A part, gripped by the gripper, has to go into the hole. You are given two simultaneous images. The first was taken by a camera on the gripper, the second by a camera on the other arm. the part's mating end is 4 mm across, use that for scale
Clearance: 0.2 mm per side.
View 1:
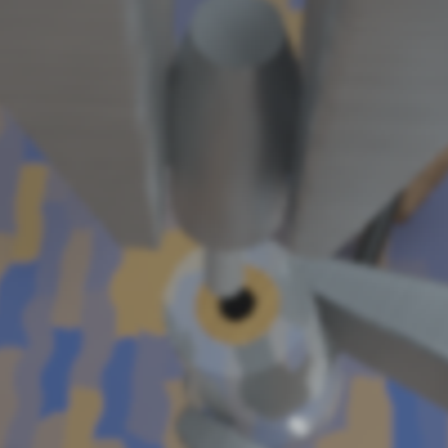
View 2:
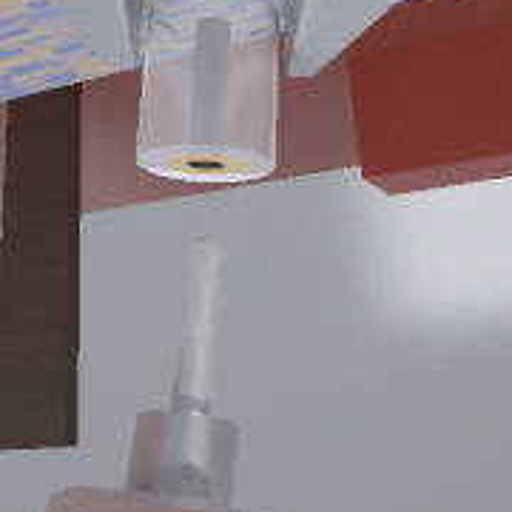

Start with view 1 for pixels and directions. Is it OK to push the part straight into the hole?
Not yet. Swing the part's tail end 9° to the left and 4° away from the viewer, pivoting on its leading end. Shift the part 0.5 mm to the right and 1.1 mm away from the viewer. Then push it straight in.
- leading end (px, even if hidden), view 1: (223, 280)
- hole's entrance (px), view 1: (237, 303)
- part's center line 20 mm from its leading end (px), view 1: (228, 189)
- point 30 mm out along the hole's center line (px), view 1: (188, 168)
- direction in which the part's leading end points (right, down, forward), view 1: [-0.05, 0.47, 0.88]
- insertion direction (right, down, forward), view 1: [0.12, 0.47, 0.87]
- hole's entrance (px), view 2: (205, 164)
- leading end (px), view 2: (211, 242)
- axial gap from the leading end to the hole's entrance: 8.9 mm
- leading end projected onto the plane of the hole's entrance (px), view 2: (215, 163)
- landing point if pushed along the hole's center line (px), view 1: (235, 314)
